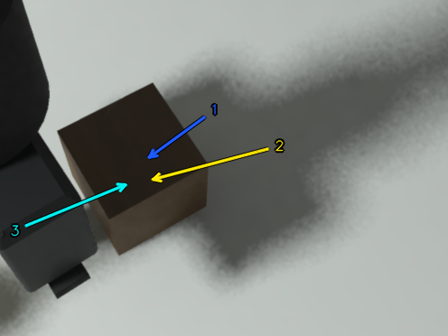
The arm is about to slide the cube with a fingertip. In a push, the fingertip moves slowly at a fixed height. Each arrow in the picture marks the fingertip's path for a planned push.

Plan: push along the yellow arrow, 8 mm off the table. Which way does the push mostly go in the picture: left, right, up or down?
left

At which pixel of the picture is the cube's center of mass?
(135, 170)

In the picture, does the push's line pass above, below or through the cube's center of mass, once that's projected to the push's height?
Through it

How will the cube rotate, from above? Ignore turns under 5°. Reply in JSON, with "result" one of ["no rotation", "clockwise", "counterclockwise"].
{"result": "no rotation"}
